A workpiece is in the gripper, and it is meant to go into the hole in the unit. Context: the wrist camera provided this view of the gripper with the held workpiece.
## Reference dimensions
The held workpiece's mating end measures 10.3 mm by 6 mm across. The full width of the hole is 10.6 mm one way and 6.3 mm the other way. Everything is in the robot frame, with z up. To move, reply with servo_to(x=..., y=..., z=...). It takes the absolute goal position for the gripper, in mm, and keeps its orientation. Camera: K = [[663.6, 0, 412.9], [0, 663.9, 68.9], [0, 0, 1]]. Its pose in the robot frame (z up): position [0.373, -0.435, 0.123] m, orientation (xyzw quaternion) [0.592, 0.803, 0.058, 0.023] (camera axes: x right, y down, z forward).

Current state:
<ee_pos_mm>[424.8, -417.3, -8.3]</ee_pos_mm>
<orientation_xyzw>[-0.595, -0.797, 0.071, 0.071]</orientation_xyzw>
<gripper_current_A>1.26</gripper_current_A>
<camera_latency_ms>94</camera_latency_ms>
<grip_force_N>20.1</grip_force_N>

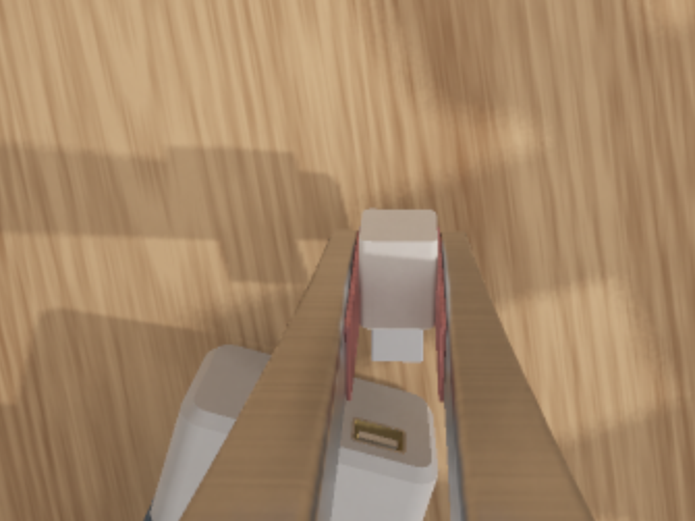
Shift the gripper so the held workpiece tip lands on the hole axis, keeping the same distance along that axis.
servo_to(x=424.8, y=-415.6, z=-7.9)
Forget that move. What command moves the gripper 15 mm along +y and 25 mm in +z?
servo_to(x=424.8, y=-402.3, z=16.7)
